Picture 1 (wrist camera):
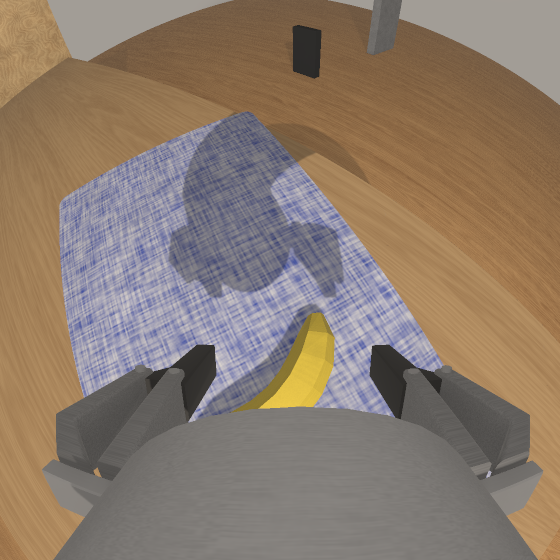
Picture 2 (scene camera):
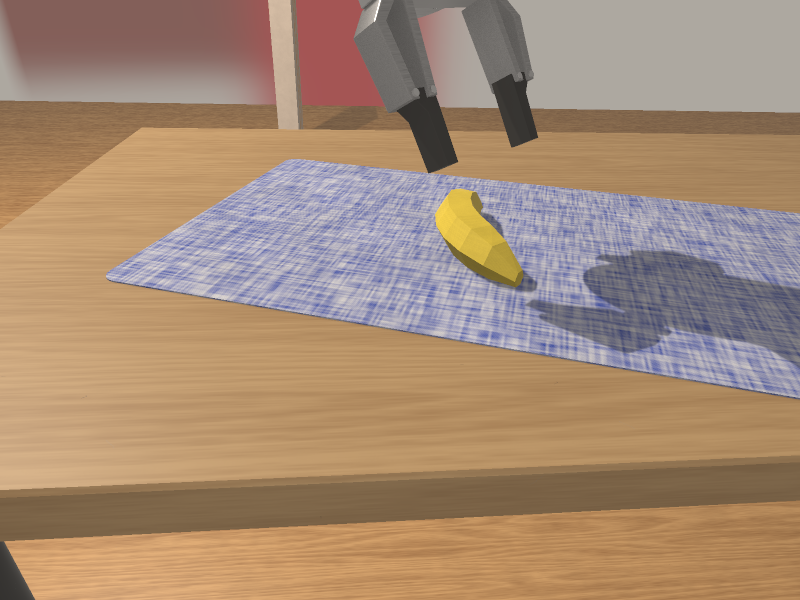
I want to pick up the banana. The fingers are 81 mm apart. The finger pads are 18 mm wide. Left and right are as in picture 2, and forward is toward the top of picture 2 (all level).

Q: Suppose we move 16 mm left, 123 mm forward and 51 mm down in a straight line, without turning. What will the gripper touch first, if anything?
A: Nothing
